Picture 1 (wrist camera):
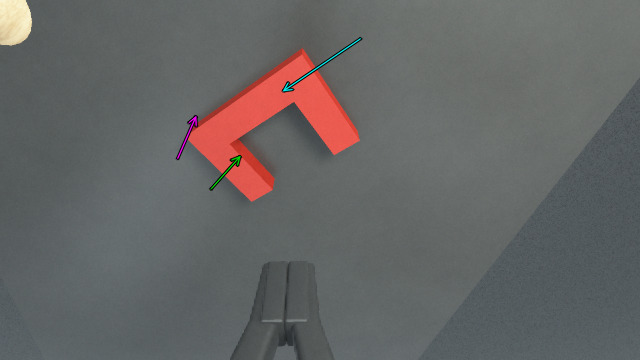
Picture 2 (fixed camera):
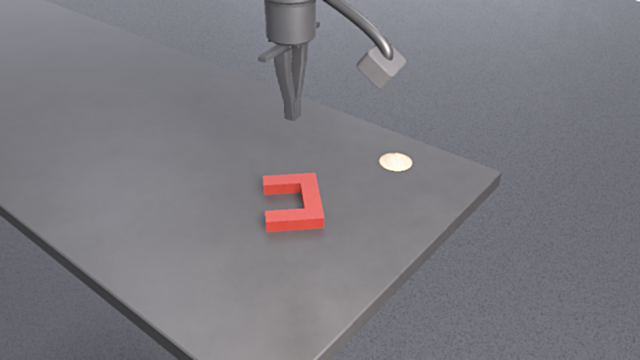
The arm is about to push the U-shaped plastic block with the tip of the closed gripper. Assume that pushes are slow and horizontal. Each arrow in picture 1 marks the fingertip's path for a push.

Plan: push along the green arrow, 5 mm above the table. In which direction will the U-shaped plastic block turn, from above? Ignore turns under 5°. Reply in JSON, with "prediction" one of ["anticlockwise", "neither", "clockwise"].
{"prediction": "neither"}
